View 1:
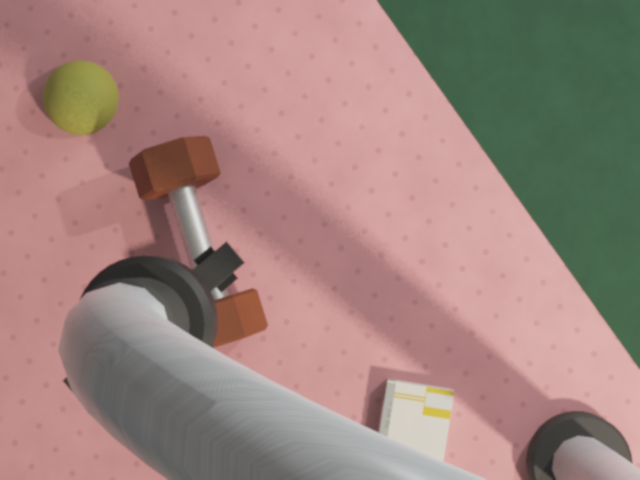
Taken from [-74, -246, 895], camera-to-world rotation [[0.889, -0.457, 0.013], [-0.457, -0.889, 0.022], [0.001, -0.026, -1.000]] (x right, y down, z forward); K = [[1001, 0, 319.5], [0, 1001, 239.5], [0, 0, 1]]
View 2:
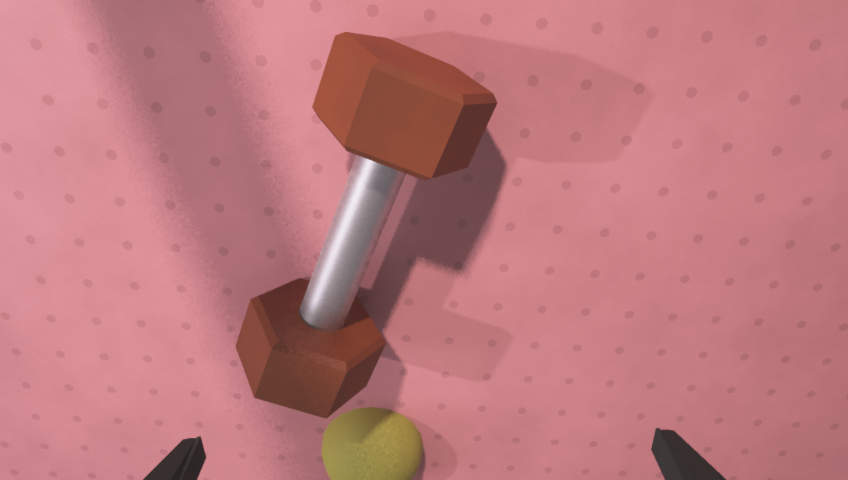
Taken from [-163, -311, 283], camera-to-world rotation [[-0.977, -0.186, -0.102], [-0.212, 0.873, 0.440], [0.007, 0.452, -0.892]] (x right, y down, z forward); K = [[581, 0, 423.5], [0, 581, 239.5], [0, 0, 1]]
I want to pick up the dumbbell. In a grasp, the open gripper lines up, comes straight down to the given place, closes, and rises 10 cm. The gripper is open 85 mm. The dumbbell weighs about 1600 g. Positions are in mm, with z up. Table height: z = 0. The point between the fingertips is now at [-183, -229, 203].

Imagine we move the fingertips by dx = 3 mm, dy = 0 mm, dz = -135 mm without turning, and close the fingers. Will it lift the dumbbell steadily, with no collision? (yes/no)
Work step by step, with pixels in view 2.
Open fingertips: [308, 182] and [523, 178]
Their height above the table: 68 mm
Way in: clear.
Between the pads: nothing. They close 4 mm short of it.
Answer: no

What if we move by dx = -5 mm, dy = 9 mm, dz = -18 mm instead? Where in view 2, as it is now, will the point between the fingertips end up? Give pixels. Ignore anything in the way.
[438, 413]

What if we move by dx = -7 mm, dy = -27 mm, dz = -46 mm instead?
[480, 220]

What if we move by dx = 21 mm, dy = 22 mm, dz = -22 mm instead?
[320, 426]
